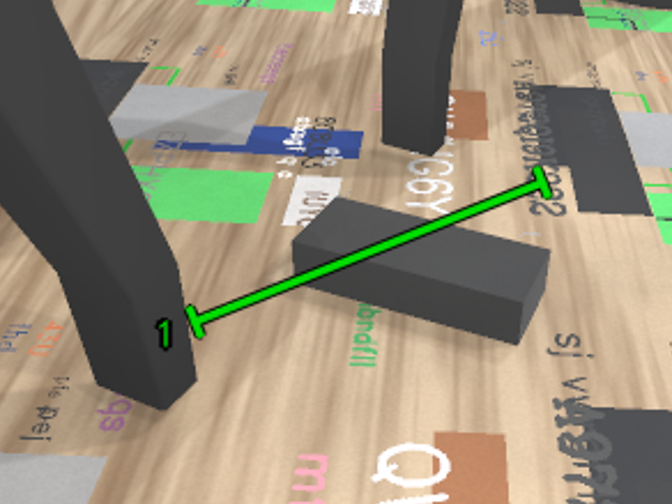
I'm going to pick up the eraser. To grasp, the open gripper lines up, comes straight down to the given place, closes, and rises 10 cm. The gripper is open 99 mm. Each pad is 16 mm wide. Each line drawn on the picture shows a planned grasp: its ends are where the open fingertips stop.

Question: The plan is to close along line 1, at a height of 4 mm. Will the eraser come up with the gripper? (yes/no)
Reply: yes
